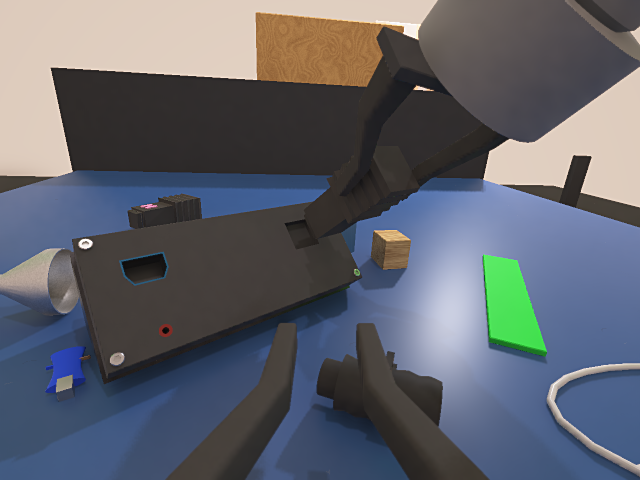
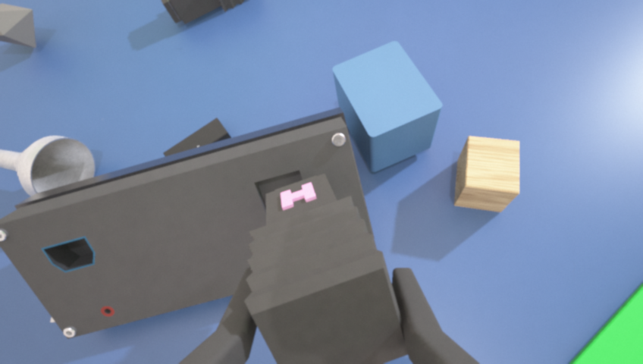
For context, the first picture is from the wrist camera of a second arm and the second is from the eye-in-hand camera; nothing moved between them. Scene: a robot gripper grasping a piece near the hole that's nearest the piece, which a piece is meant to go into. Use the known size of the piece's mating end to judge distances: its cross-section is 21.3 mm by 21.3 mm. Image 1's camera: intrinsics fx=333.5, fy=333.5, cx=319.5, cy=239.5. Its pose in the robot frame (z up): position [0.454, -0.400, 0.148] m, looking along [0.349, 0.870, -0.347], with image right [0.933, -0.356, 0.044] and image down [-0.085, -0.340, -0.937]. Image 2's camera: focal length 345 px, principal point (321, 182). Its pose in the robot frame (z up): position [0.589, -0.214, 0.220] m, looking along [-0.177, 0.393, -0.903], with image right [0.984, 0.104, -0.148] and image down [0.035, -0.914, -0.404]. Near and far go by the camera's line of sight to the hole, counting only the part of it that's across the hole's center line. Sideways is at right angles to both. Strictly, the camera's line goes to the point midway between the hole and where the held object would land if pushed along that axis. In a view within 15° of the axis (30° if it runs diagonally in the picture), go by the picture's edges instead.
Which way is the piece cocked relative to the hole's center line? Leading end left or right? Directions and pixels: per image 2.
Left

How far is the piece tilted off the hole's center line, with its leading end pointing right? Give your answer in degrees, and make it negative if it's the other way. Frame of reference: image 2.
-5

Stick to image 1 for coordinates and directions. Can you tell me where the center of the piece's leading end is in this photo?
(317, 225)

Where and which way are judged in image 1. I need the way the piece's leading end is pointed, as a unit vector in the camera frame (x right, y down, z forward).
[-0.58, 0.40, 0.71]

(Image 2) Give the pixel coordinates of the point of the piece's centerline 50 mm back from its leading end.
(316, 258)

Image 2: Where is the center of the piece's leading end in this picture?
(302, 200)

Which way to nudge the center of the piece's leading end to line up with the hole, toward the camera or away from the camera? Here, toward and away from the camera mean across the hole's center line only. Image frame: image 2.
Away

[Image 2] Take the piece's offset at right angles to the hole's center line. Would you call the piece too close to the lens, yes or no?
Yes

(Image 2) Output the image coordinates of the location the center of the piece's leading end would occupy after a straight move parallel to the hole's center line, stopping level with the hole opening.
(302, 191)

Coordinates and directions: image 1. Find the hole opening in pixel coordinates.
(302, 233)

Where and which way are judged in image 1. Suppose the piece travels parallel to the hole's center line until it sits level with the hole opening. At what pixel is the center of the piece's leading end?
(311, 231)

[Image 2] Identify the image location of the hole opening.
(283, 197)

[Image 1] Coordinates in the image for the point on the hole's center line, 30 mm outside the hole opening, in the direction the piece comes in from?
(320, 216)

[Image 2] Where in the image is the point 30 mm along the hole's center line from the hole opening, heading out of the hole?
(281, 224)

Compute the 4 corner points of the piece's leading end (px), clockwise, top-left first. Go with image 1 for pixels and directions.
(303, 216), (321, 213), (331, 234), (314, 238)

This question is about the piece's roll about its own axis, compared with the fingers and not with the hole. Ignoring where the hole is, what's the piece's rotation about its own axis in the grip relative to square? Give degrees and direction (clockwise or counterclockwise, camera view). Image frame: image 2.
17° counterclockwise

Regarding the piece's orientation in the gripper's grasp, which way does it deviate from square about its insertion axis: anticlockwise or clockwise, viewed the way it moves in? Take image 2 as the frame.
Anticlockwise

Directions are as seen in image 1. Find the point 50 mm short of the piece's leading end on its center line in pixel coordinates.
(357, 195)

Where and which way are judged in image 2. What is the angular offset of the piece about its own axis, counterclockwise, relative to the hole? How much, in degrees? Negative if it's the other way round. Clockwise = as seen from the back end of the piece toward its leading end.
2

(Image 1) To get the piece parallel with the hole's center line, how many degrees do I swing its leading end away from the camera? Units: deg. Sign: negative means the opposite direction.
3

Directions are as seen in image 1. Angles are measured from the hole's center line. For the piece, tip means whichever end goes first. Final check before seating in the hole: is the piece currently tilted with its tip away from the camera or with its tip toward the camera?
It is tilted with its tip 3° toward the camera.
